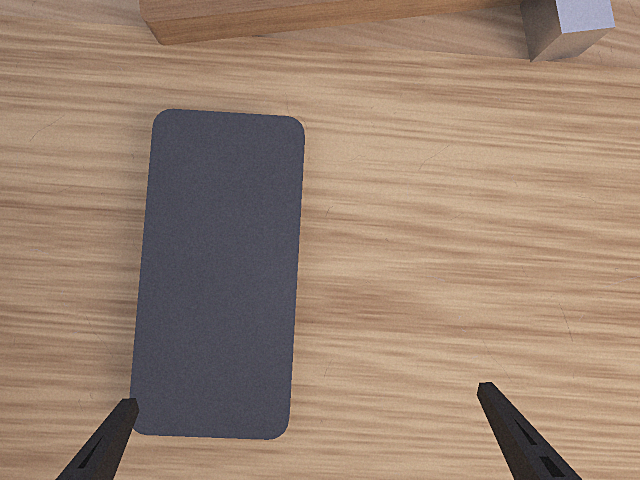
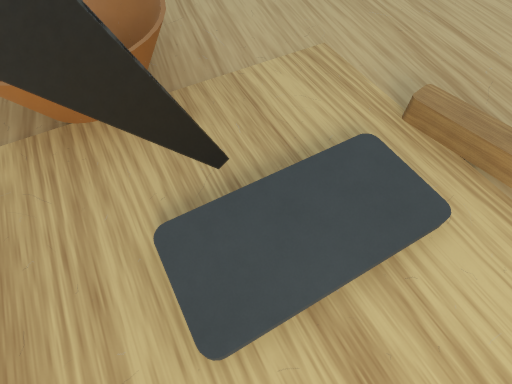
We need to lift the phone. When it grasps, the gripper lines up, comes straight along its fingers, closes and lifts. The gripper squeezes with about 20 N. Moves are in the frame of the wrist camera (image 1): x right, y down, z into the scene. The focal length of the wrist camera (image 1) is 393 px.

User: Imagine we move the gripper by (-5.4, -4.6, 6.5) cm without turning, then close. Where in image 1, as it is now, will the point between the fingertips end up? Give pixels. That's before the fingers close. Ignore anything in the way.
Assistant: (203, 249)

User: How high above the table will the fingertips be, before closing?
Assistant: 1.6 cm

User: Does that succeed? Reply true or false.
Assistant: false

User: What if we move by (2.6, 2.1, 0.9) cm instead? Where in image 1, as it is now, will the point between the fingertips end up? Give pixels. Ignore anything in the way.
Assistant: (387, 447)

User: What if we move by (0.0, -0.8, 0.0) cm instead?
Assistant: (310, 372)

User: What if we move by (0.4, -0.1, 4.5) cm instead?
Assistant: (322, 353)

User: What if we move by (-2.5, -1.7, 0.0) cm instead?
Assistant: (231, 342)
